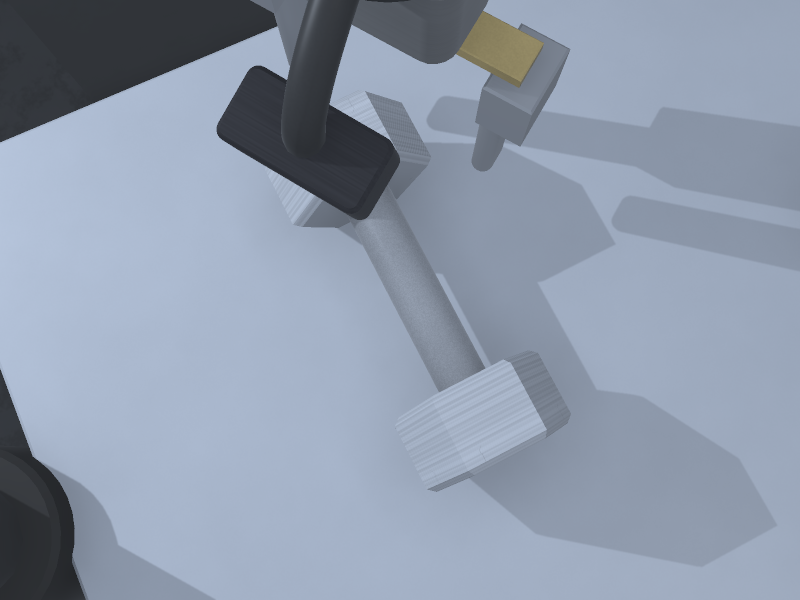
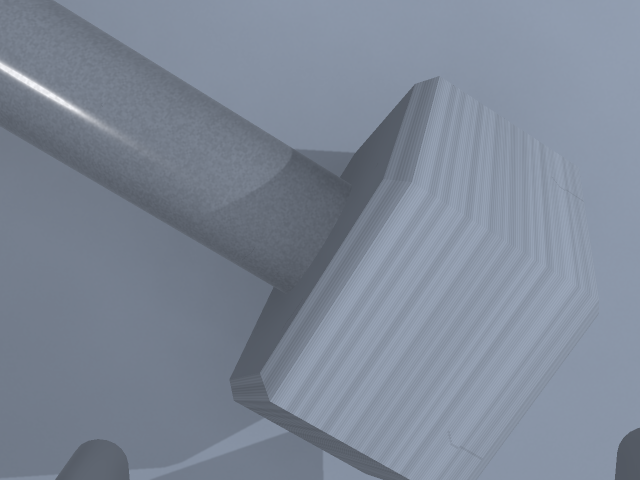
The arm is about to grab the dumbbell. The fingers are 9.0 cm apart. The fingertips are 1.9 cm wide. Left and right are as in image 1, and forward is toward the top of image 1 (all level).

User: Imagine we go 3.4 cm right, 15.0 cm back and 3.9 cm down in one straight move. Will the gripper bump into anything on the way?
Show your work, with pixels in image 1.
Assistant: Path of the gripper's tip: (394, 102) to (464, 426)
Height above the table: 4.3 cm to 0.4 cm
After 3.1 cm, a finger hits the dumbbell at (311, 113).
Answer: Yes
